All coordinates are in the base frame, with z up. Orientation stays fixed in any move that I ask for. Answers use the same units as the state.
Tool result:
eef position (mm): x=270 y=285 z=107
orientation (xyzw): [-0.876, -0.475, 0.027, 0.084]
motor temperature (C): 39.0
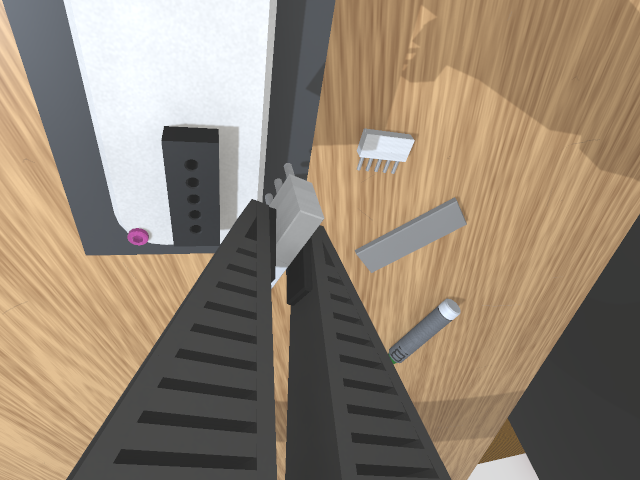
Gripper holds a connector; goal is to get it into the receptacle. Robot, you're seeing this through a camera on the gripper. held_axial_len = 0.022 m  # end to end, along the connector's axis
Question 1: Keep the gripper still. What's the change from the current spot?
x=0 y=0 z=0
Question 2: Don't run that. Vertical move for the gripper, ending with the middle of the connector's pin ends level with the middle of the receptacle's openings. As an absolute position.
x=270 y=285 z=107
